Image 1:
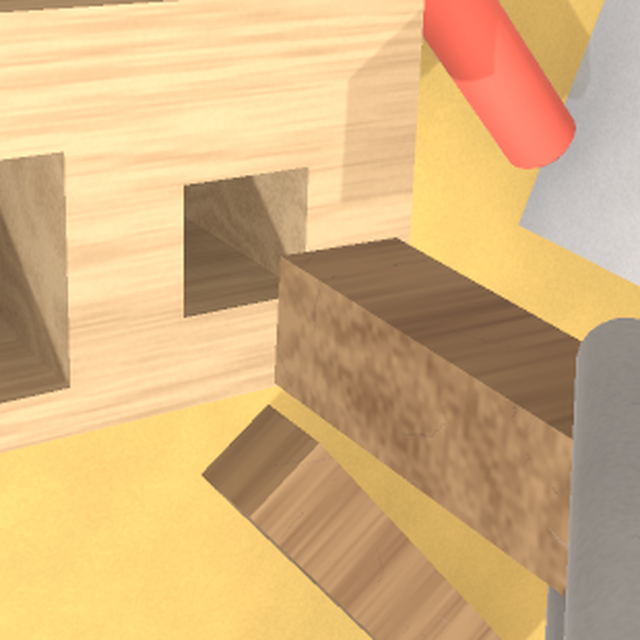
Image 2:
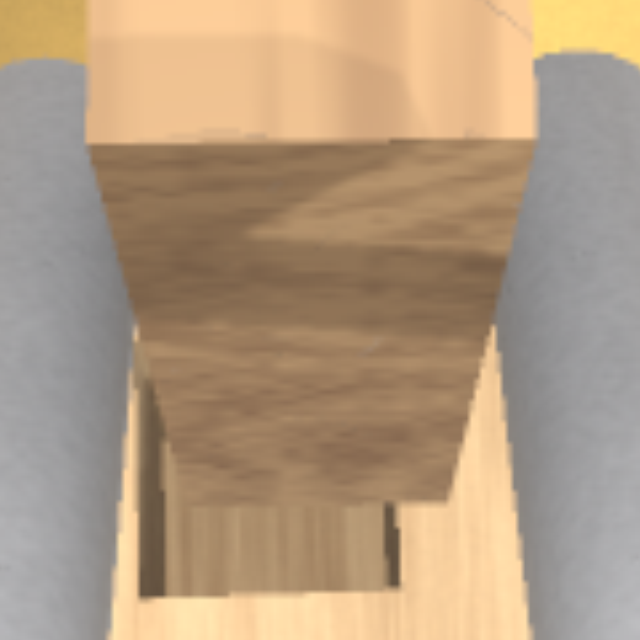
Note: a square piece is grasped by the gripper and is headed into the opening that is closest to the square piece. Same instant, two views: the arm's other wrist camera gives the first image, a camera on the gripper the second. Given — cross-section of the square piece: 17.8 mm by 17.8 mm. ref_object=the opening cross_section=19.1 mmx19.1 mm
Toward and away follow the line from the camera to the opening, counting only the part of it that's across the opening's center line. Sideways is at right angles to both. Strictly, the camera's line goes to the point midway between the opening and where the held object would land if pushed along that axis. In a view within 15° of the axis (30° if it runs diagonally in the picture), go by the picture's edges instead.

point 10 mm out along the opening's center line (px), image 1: (284, 265)

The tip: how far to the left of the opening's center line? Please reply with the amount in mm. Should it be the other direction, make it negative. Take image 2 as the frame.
-3.8

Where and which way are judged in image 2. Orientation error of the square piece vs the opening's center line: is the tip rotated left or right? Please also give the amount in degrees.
0°
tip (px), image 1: (335, 309)
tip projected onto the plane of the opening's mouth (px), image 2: (316, 419)
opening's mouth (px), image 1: (246, 241)
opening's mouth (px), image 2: (265, 462)
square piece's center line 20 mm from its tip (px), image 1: (423, 366)
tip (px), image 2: (315, 375)
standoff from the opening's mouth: 18.2 mm
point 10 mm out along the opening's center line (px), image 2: (263, 440)

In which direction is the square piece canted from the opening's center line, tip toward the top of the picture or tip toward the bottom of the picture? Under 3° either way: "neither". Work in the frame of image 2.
neither

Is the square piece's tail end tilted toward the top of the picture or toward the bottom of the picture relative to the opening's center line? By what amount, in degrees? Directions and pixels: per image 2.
0°
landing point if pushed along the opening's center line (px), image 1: (265, 263)
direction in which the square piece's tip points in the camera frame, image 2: [0.03, 0.35, 0.94]
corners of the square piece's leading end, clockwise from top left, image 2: (186, 250), (440, 246), (448, 504), (187, 507)

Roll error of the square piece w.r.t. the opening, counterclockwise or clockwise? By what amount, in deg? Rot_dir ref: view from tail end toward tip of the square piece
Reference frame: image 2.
1° clockwise

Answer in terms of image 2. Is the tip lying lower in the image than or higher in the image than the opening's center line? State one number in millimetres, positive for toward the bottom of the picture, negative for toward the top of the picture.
-3.1
